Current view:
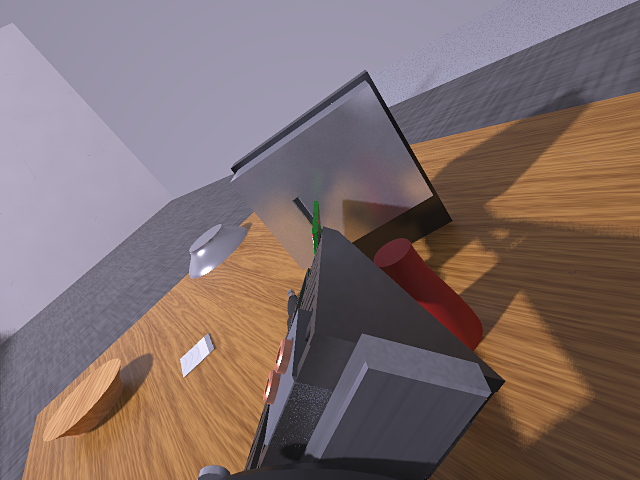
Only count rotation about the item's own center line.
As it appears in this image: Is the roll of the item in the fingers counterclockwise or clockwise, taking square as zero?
Counterclockwise
